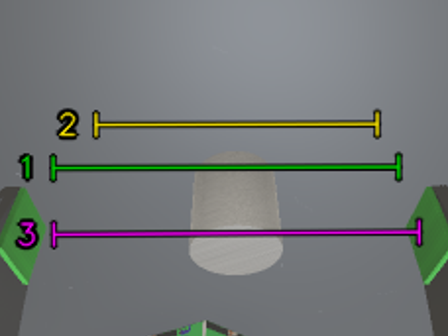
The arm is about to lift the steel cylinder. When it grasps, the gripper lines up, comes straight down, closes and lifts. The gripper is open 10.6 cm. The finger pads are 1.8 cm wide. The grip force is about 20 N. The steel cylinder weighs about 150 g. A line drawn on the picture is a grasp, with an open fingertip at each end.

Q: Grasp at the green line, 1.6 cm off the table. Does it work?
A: No
